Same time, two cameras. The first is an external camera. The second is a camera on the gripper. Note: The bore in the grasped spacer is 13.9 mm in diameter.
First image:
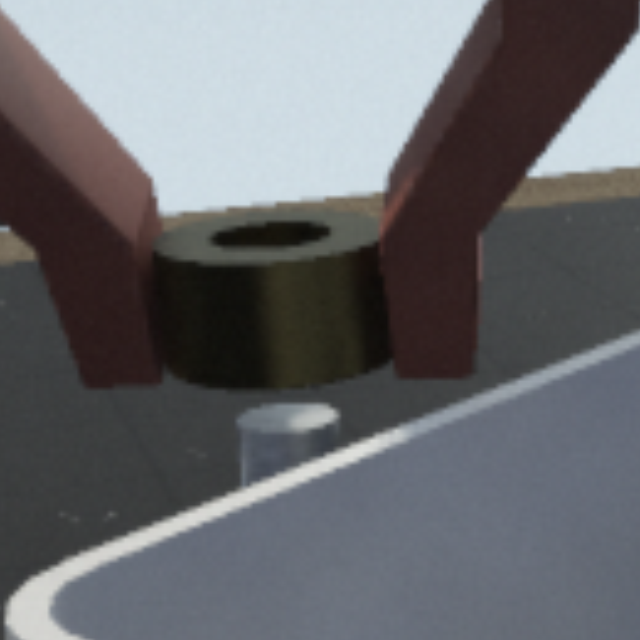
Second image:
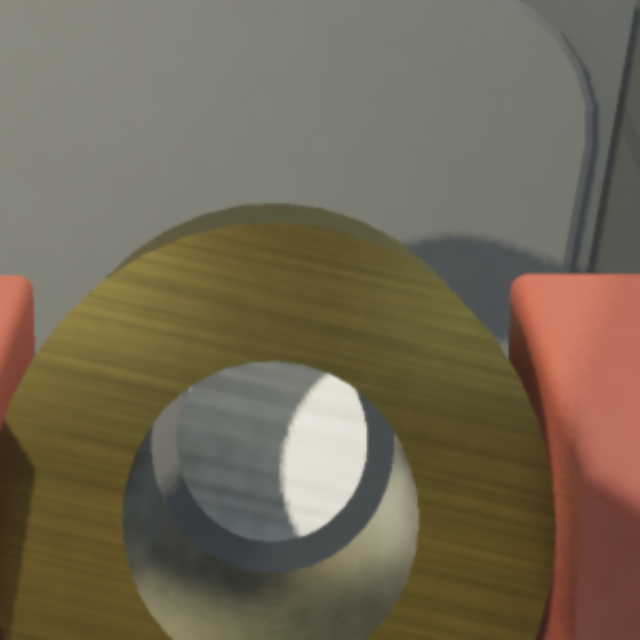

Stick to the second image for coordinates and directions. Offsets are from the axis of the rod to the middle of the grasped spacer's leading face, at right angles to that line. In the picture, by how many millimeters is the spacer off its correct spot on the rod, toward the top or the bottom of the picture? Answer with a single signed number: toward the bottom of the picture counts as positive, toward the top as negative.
-1 mm

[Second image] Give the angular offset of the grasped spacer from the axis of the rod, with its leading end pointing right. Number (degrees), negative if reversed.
1
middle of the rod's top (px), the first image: x=286, y=417
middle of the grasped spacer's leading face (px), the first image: x=283, y=358
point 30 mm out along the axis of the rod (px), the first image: x=262, y=158
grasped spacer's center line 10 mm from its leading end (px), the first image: x=274, y=273
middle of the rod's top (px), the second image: x=272, y=440
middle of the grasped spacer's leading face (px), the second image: x=273, y=442
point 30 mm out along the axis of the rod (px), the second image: x=272, y=616
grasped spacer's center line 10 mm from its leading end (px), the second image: x=271, y=490
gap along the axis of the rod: 7 mm
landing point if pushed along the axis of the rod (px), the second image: x=272, y=416
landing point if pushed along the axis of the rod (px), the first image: x=288, y=414
